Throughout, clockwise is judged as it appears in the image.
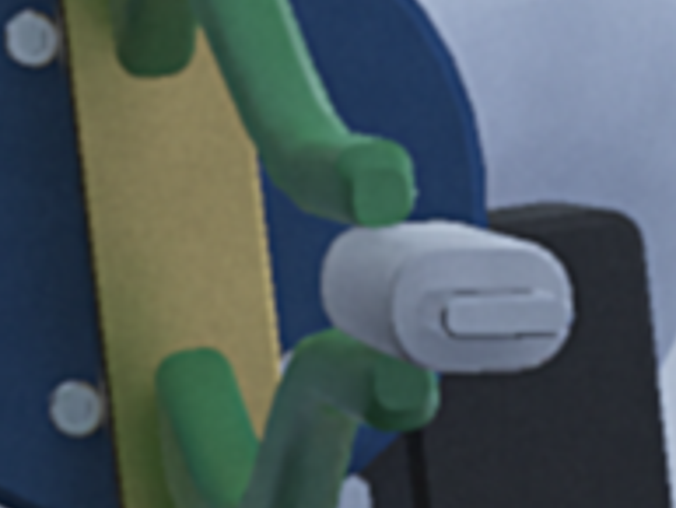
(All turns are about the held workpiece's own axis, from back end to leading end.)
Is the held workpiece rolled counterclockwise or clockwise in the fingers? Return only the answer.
clockwise
